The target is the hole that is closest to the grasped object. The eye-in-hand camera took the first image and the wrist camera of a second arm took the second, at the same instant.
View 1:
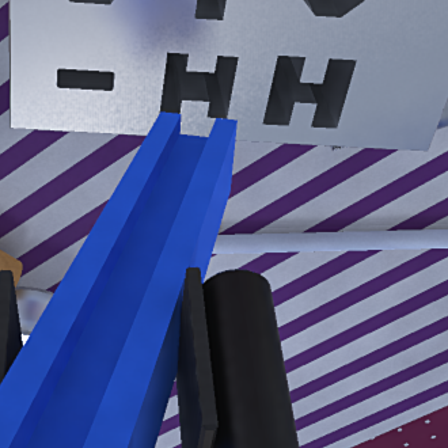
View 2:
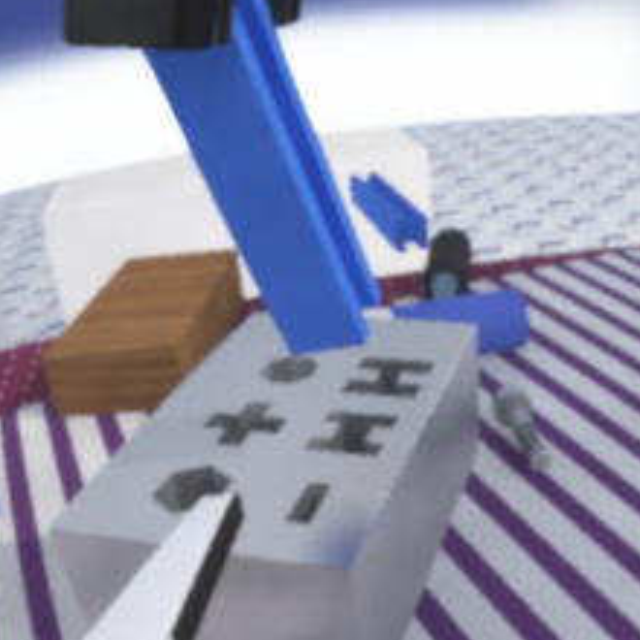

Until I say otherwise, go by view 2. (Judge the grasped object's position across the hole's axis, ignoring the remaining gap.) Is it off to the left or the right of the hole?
left
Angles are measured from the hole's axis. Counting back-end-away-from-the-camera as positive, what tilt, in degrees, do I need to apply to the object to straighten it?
11 degrees
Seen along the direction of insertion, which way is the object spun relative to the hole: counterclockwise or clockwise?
It's spun counterclockwise.
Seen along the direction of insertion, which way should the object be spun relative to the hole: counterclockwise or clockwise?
It should be spun clockwise.
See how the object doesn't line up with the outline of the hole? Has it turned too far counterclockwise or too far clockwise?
counterclockwise
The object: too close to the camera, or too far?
Too close
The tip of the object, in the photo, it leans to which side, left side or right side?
right
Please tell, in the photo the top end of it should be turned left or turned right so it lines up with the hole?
right
